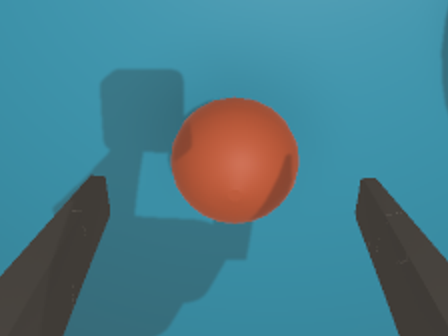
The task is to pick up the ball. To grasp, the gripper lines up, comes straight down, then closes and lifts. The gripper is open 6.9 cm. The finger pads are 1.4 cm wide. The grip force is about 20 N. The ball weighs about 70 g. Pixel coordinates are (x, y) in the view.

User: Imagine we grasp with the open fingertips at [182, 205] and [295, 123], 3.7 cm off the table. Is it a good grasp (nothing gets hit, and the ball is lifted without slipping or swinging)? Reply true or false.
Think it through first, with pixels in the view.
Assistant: Way in: clear.
The fingers overlap it by 2.4 cm from their tips.
Width at the pads: 5.8 cm
Once gripped, the pads press on it about 10° from head-on.
Weight: about 70 g
Center of mass: [235, 160], 0.1 cm horizontally from the middle of where it's gripped
The pads can hold that.
Answer: true
